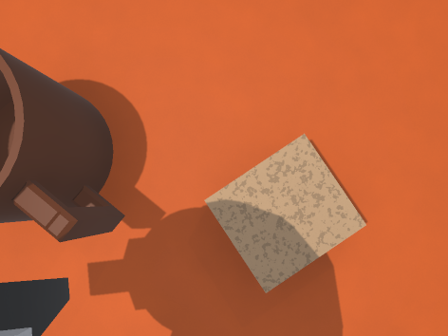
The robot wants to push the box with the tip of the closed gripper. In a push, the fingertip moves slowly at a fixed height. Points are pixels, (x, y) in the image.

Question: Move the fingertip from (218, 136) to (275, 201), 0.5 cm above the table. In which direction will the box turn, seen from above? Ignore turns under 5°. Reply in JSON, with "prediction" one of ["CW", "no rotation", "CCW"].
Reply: {"prediction": "no rotation"}
